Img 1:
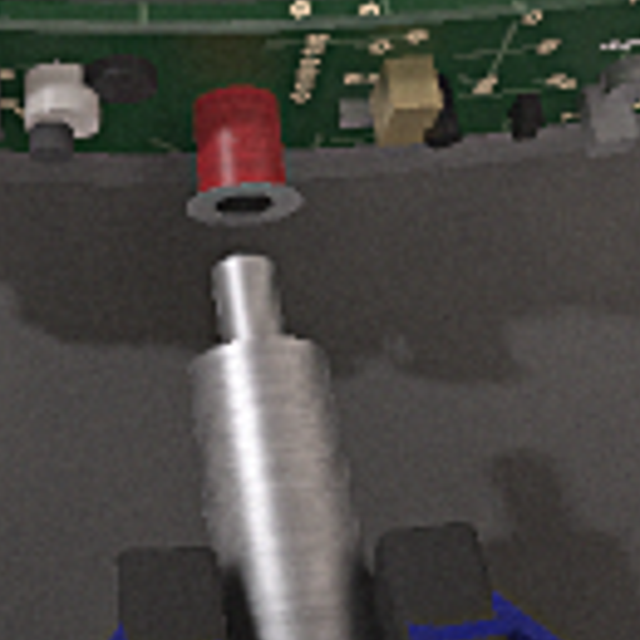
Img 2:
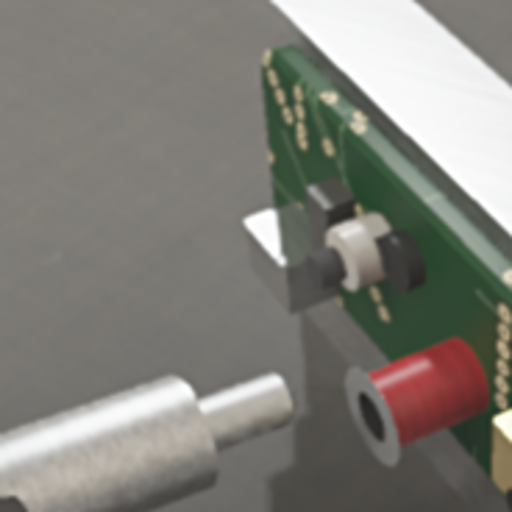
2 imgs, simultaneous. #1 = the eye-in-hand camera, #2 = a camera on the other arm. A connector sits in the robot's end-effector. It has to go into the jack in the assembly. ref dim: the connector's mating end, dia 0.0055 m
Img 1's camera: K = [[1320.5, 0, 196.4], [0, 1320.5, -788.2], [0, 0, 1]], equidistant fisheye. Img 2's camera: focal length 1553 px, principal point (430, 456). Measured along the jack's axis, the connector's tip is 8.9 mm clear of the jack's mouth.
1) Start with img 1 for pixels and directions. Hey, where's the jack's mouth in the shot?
(244, 204)

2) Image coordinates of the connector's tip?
(241, 261)

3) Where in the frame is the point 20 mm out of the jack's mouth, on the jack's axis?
(261, 385)

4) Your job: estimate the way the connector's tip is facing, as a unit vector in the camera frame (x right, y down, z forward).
[-0.10, -0.30, 0.95]

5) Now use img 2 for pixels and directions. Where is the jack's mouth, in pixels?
(372, 416)

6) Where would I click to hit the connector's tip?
(286, 397)

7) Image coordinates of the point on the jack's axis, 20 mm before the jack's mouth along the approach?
(202, 492)

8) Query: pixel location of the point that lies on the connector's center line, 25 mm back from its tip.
(56, 481)

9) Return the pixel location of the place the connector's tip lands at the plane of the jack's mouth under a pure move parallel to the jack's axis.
(362, 364)

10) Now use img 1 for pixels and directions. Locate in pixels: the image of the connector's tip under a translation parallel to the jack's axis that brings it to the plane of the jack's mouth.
(234, 180)

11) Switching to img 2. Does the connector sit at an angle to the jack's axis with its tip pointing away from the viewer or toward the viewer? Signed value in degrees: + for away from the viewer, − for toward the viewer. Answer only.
6

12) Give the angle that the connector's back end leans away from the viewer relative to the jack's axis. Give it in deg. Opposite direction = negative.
-6

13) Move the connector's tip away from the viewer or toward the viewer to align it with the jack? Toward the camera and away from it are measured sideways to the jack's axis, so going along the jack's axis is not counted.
Away

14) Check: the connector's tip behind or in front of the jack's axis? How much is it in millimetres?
In front, 3.8 mm

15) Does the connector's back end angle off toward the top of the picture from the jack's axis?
Yes

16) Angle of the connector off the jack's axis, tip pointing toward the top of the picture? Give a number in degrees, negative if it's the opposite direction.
-3

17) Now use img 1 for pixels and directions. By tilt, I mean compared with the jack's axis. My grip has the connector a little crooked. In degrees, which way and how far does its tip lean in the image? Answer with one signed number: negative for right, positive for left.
3°
